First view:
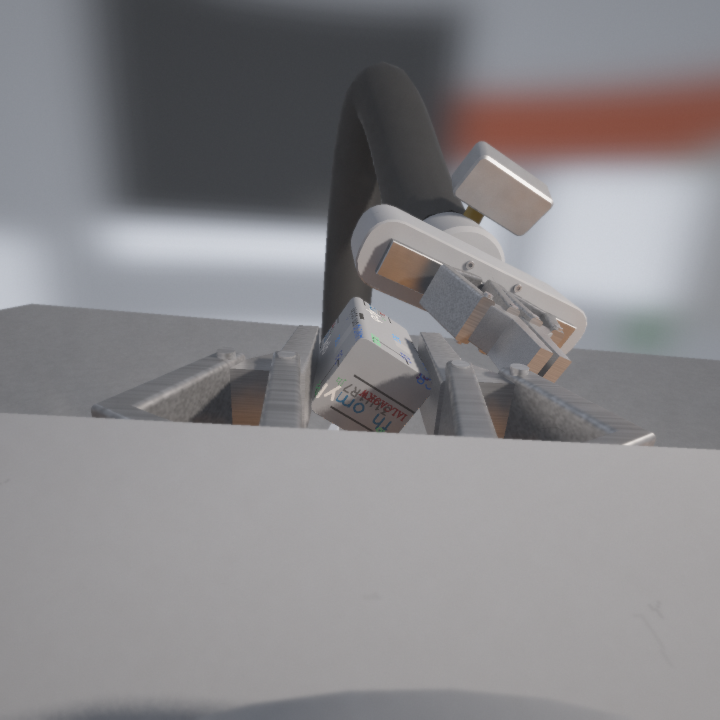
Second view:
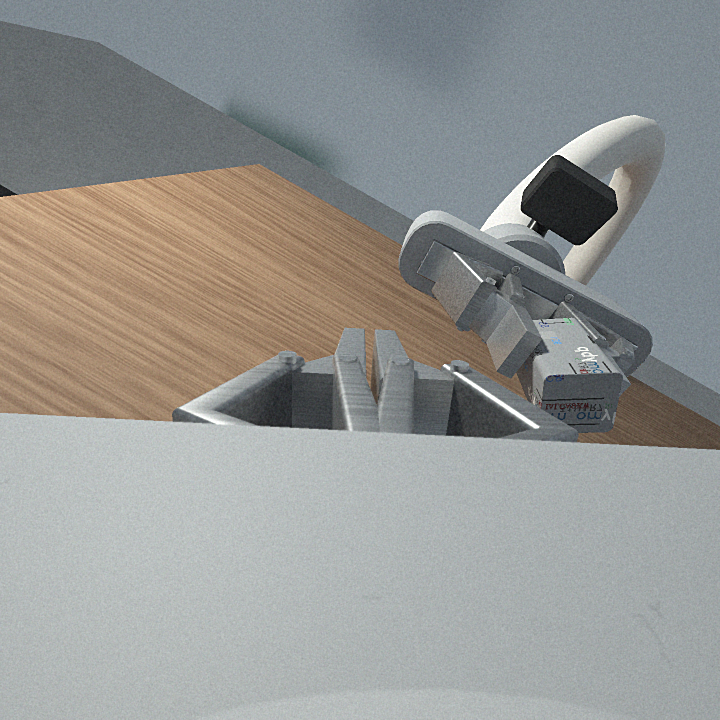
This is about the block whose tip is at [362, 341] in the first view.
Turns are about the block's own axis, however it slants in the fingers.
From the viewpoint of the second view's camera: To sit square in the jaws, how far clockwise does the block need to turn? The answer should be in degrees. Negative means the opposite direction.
32
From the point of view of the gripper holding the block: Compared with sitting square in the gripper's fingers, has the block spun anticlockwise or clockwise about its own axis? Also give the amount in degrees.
32 degrees clockwise
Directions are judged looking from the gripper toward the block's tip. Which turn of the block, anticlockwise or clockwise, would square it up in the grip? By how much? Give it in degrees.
32 degrees anticlockwise
